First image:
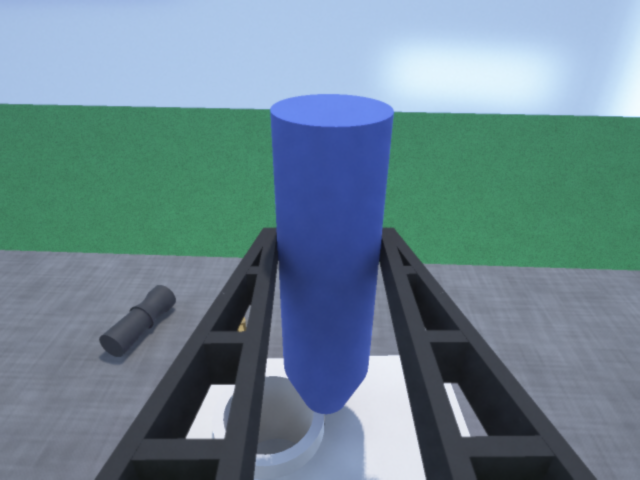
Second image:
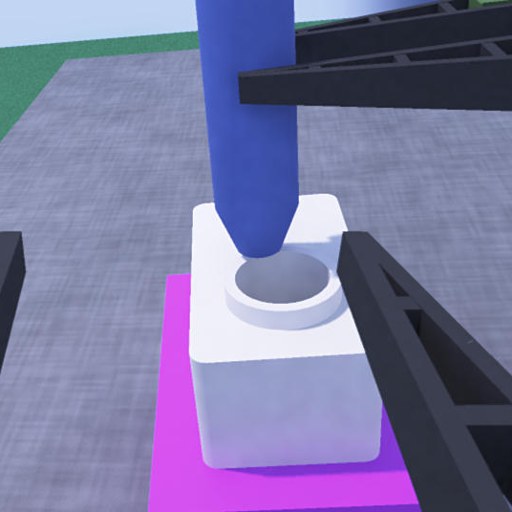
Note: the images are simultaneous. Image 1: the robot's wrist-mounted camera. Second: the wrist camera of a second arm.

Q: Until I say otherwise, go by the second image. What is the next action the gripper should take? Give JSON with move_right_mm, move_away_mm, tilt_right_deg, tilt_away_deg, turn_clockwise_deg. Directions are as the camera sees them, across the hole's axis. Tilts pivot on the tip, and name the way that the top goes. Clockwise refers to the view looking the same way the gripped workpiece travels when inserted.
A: {"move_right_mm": 7.7, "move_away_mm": -20.9, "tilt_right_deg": 0, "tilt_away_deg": 0, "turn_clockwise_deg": 0}
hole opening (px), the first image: [268, 411]
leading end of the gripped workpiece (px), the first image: [325, 395]
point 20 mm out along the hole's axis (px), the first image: [265, 375]
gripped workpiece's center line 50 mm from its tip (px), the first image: [327, 293]
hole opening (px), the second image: [281, 276]
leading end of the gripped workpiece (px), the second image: [259, 246]
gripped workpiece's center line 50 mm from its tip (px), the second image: [251, 121]
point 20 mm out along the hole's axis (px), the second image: [279, 227]
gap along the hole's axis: 0.1 mm
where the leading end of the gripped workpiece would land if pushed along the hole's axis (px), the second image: [259, 246]
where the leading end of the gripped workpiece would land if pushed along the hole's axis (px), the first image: [325, 395]
